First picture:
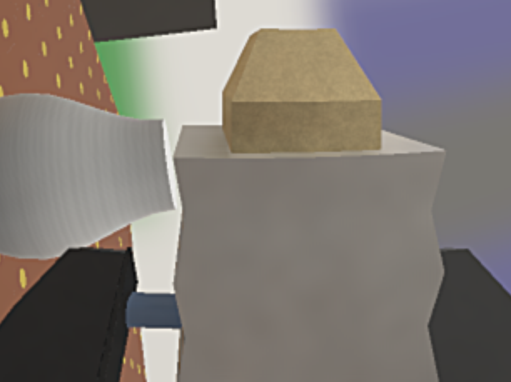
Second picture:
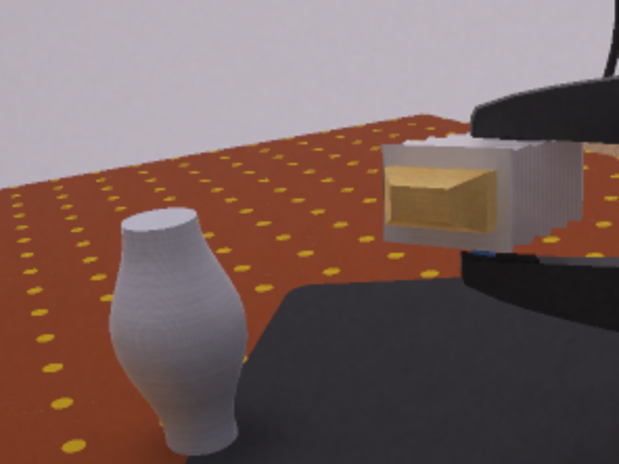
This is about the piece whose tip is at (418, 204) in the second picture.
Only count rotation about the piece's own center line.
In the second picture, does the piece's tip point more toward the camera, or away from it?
Toward
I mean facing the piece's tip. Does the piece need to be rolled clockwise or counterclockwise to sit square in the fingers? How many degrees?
6° clockwise
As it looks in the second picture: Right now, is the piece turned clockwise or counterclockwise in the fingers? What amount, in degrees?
6° counterclockwise
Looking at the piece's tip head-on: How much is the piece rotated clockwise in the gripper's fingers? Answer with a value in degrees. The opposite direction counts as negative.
-6
